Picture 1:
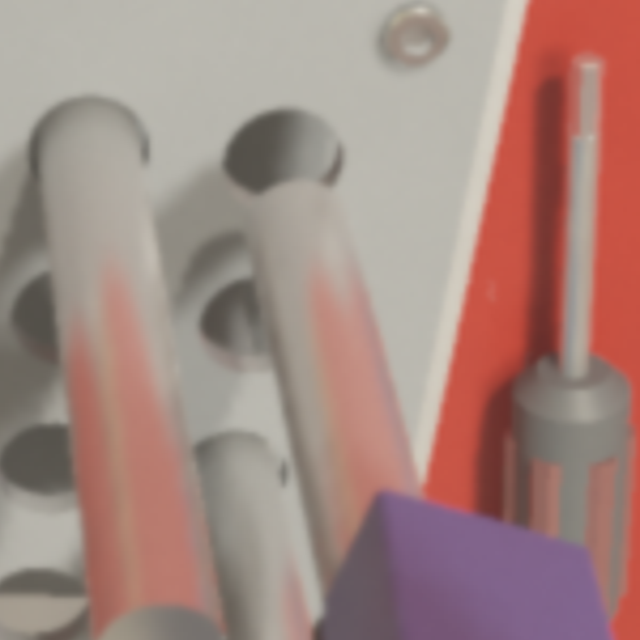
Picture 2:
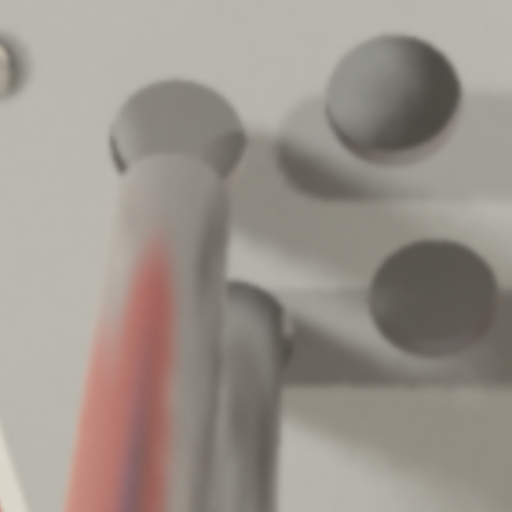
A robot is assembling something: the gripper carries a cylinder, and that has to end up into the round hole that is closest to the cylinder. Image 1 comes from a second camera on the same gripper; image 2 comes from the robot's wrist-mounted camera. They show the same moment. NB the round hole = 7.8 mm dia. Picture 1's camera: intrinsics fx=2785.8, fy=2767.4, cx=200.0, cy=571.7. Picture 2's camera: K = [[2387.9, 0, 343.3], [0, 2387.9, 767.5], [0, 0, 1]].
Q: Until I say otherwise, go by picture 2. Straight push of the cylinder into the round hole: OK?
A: Yes. It's lined up and straight, so guide it straight in.
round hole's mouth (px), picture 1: (283,161)
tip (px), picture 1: (296,226)
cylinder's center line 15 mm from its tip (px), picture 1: (328,360)
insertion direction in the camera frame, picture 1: [-0.10, -0.61, 0.78]
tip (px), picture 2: (171,209)
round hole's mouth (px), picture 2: (178,145)
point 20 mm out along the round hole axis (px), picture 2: (159,306)
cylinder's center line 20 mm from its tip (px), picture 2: (151,390)
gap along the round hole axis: 8.2 mm
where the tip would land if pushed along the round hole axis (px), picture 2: (178,148)
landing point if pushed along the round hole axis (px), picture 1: (280,161)
